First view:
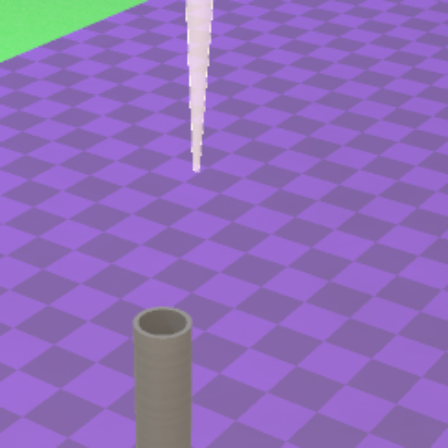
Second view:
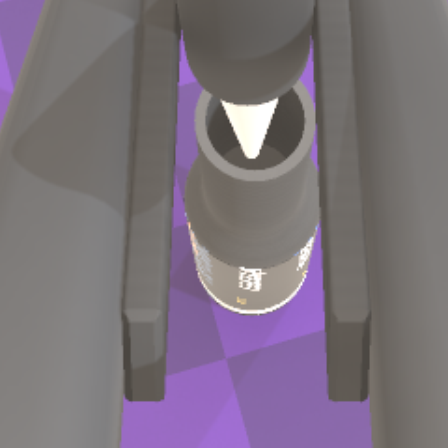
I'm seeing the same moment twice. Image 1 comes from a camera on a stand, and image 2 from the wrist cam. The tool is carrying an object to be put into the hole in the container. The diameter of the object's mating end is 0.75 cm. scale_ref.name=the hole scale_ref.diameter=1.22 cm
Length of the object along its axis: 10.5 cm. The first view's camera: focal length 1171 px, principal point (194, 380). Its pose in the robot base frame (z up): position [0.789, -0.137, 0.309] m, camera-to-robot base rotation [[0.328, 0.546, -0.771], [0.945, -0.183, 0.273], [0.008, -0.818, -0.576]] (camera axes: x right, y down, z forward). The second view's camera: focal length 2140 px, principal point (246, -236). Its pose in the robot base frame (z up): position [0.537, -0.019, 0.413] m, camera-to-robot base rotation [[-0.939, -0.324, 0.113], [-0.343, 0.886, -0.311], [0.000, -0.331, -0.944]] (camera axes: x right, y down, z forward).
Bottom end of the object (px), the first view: (196, 170)
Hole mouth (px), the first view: (162, 322)
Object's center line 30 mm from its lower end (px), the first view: (198, 46)
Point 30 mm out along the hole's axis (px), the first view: (161, 215)
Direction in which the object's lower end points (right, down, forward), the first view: [-0.02, 0.82, 0.58]
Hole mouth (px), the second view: (255, 120)
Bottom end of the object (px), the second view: (251, 151)
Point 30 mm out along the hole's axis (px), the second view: (256, 72)
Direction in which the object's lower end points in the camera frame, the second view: [0.01, 0.33, 0.95]
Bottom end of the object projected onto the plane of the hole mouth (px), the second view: (250, 202)
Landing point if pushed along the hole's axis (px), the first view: (194, 310)

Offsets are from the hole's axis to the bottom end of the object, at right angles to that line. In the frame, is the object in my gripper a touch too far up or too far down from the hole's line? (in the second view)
down
